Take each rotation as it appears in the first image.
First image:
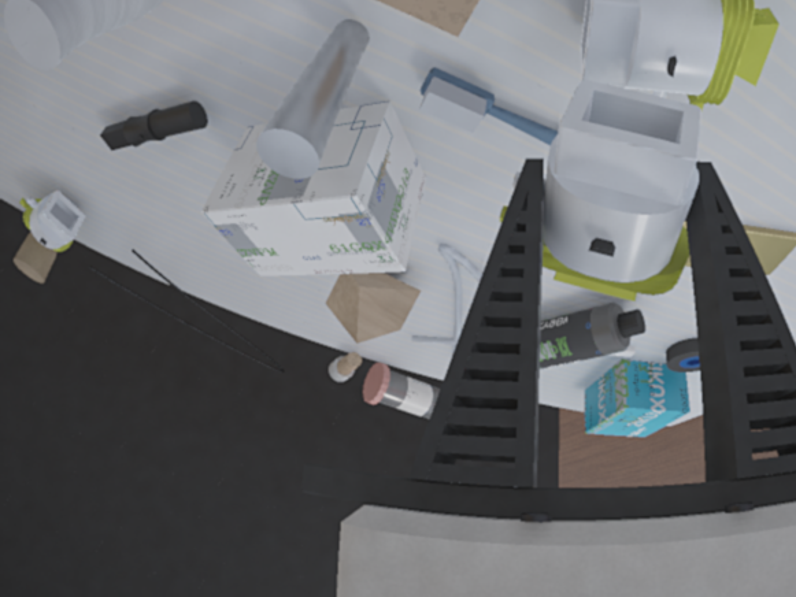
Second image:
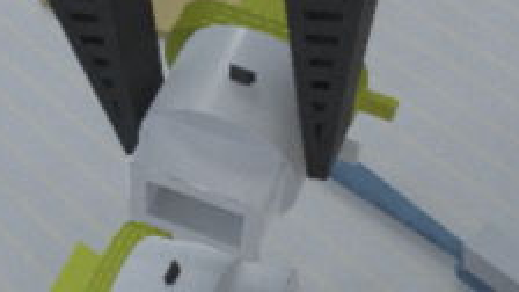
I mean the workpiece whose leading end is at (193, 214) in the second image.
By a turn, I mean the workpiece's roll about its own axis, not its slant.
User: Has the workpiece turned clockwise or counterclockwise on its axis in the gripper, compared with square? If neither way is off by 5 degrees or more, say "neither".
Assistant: Clockwise

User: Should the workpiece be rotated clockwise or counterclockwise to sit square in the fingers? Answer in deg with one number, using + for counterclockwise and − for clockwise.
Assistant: 15
